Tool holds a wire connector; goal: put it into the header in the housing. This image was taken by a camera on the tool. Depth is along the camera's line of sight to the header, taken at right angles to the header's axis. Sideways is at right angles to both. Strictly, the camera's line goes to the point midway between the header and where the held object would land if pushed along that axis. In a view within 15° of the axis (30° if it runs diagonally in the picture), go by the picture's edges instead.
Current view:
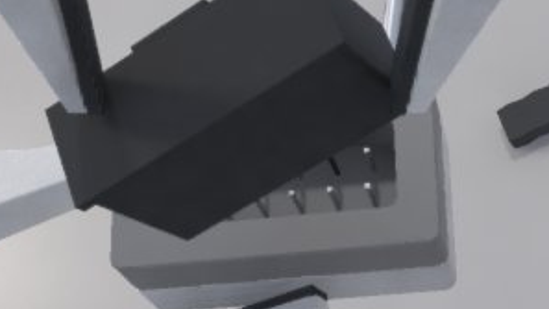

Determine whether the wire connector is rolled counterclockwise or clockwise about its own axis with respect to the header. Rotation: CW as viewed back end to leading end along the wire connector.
counterclockwise
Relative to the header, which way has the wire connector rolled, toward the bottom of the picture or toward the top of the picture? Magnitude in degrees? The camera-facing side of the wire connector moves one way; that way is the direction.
up, 19°
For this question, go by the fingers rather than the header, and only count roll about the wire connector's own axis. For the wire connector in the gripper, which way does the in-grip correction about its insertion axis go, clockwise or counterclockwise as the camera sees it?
clockwise
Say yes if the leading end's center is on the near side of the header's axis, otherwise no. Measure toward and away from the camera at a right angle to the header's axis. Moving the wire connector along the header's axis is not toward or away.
yes
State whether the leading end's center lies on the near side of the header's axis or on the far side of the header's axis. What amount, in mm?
near side, 7.2 mm
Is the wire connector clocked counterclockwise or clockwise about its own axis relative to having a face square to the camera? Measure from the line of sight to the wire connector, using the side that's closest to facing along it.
clockwise
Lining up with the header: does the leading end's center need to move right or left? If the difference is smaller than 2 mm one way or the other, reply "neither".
left
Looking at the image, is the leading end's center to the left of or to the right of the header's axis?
right
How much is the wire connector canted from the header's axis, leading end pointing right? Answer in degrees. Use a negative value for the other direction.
17
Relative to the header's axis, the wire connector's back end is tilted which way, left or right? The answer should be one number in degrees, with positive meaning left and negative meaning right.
17
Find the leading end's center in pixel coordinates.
x=280, y=133
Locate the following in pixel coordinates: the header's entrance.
x=270, y=173
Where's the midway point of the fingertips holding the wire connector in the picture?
x=247, y=97
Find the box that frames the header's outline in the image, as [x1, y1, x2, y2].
[149, 116, 397, 228]
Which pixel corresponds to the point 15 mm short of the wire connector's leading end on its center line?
x=224, y=100
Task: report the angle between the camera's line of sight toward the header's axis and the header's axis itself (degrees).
26°
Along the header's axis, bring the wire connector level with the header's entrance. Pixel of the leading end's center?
x=314, y=196
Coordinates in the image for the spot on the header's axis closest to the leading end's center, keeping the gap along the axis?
x=232, y=108
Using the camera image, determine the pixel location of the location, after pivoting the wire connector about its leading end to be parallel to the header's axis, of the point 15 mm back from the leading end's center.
x=255, y=85
